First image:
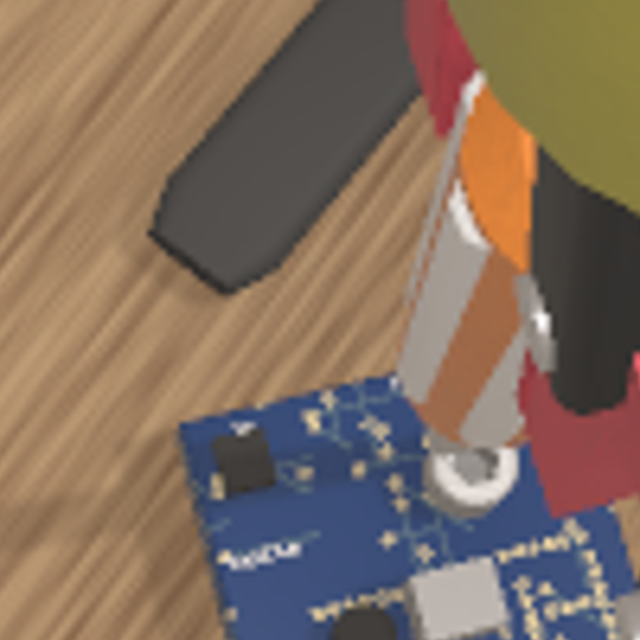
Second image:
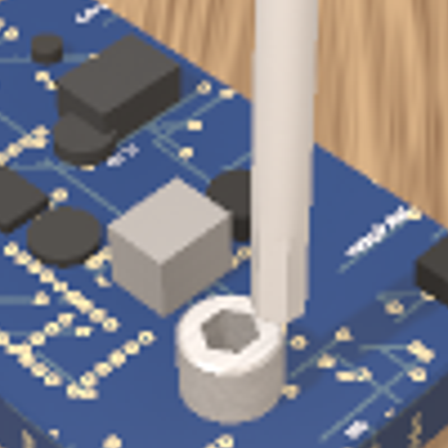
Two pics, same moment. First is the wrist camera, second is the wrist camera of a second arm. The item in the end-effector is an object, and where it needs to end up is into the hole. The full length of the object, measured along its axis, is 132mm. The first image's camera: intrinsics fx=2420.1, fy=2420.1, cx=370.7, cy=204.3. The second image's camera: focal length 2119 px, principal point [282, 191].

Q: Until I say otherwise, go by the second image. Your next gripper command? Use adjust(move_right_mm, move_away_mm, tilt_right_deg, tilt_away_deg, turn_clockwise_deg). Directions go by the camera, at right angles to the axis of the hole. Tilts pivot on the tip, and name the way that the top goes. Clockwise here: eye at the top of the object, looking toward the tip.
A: adjust(-4.3, 0.1, -2, -8, 0)
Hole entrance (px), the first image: [475, 461]
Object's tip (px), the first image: [445, 436]
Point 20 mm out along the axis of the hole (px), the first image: [509, 420]
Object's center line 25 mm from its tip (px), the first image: [462, 405]
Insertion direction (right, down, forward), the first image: [-0.13, 0.31, 0.94]
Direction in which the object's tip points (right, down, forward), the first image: [-0.04, 0.21, 0.98]
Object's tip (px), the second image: [277, 309]
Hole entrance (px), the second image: [229, 330]
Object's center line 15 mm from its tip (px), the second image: [281, 172]
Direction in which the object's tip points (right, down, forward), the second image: [-0.02, 0.81, 0.59]
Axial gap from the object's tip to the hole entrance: 2.7 mm
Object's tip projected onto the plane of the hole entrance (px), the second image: [277, 330]
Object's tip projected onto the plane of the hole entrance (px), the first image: [441, 441]
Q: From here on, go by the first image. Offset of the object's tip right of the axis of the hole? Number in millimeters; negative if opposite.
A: -3.7
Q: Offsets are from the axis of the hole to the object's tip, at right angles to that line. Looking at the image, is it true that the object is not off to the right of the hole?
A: Yes
